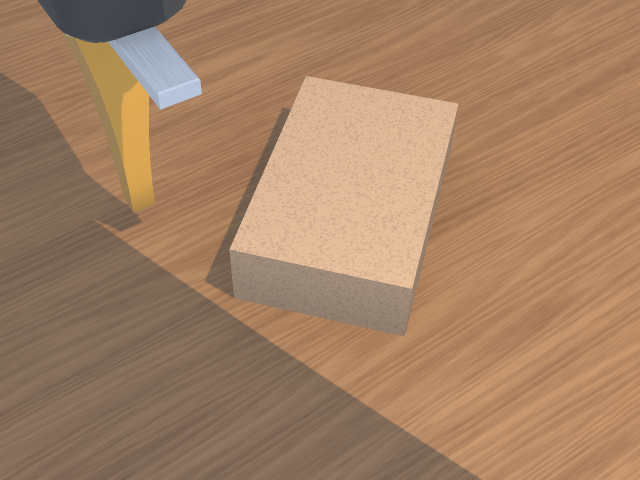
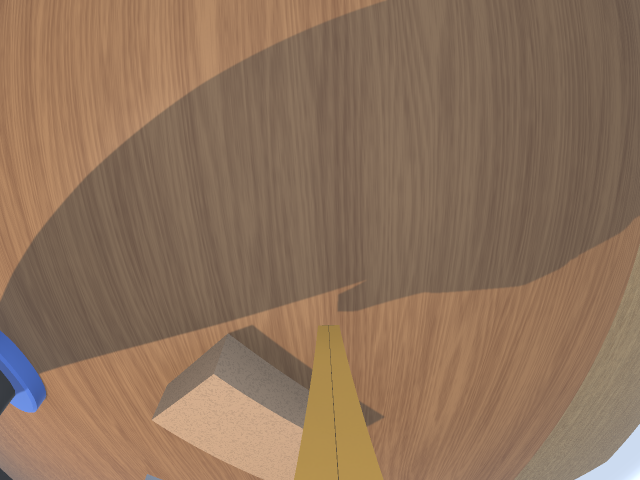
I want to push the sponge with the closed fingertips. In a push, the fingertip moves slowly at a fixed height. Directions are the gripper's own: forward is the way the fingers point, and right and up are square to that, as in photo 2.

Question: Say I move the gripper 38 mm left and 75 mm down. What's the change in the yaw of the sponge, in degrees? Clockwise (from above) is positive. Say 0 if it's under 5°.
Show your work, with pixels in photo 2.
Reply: The push goes from (328, 331) to (261, 429).
In photo 2, it goes mostly down.
The center of mass is at (260, 426).
The push's line passes through the center of mass.
Pushing down, through the center of mass, slides it with almost no turn.
Answer: 0
